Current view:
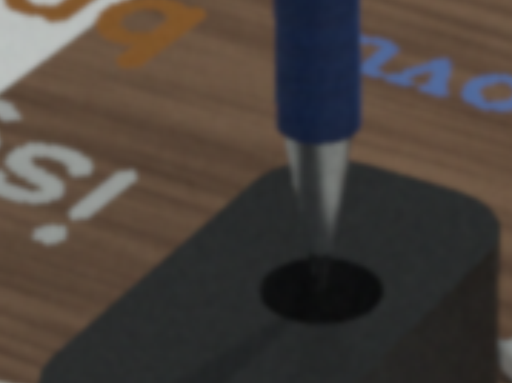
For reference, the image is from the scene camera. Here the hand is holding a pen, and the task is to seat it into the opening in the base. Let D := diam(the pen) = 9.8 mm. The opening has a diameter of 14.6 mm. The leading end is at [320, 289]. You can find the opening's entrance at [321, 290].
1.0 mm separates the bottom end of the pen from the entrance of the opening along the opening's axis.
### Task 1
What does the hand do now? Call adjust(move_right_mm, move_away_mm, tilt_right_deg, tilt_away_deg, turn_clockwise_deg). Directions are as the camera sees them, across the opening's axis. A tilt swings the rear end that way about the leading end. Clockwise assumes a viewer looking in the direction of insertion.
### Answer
adjust(0.1, 1.3, 0, 0, 0)

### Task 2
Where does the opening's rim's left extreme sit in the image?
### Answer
[258, 290]

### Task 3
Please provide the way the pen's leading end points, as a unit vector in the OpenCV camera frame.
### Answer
[0.03, 0.91, 0.42]

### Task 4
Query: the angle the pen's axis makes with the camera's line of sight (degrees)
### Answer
58°

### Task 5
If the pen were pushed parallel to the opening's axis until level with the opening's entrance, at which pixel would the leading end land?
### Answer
[320, 296]
